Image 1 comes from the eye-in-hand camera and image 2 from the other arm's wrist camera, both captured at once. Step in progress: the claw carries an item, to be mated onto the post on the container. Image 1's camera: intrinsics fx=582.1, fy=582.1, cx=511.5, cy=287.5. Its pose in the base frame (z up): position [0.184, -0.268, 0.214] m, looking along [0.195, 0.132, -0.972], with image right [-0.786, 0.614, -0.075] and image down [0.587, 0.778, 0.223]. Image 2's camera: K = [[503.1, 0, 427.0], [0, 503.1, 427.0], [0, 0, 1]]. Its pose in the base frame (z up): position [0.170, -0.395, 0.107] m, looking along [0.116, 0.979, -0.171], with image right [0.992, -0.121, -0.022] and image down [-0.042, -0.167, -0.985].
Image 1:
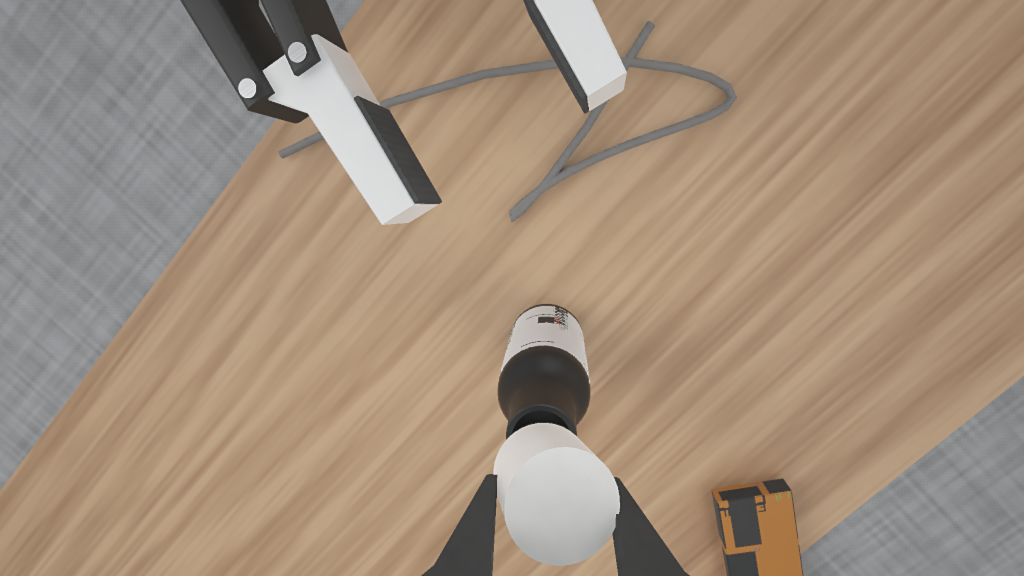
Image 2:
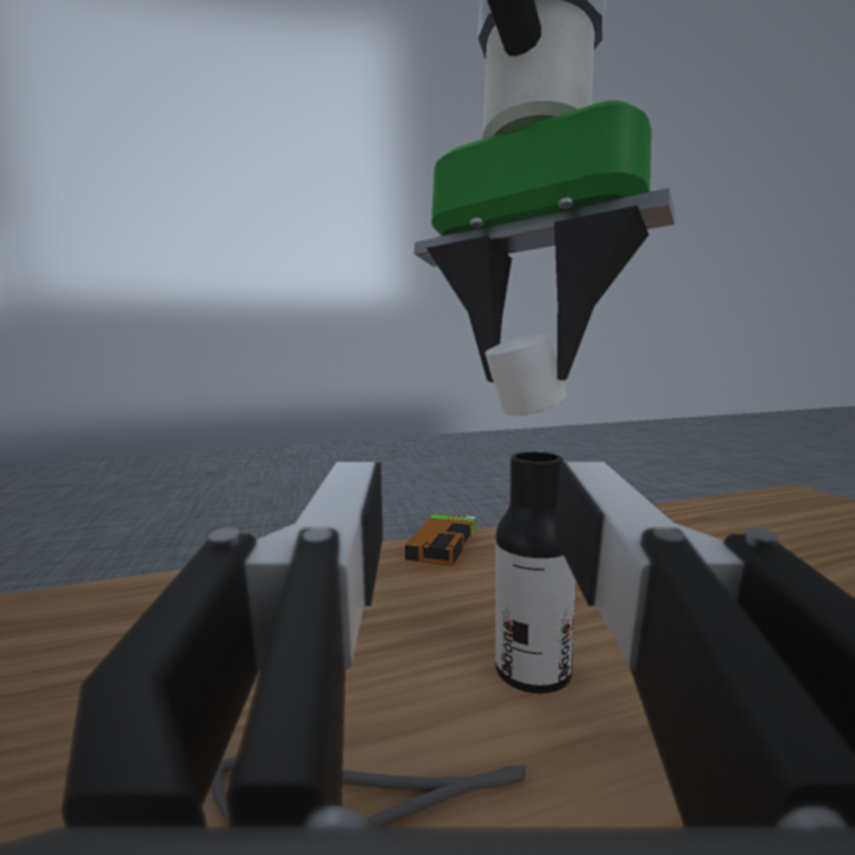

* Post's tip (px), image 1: (541, 437)
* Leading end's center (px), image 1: (542, 471)
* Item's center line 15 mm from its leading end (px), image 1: (554, 491)
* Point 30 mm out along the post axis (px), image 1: (537, 498)
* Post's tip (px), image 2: (536, 456)
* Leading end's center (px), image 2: (534, 403)
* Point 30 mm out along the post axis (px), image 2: (537, 380)
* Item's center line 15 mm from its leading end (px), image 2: (523, 366)
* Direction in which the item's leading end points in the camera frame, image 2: [0.31, 0.91, 0.26]
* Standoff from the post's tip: 21.2 mm
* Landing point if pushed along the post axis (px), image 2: (533, 457)
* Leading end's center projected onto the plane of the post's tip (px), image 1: (543, 432)

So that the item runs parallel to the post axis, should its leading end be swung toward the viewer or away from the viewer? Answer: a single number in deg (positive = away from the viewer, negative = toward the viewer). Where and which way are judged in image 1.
-15

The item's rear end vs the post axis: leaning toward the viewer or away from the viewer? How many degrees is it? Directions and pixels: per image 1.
15° toward

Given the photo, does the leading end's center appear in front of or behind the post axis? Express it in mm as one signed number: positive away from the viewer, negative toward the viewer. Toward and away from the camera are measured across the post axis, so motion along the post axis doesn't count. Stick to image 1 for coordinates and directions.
-1.7

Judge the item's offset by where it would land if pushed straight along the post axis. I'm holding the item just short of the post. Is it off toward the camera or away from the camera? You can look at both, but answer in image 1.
It's off toward the camera.

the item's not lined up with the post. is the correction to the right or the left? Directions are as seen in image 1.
to the left

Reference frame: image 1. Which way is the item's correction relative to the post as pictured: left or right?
Left

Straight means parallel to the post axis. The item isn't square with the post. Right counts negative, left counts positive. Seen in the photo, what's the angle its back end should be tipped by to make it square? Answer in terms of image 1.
11°

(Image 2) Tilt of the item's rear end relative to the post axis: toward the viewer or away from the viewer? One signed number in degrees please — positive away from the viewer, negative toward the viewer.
-10

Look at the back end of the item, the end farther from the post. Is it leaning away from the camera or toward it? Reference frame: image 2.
Toward it
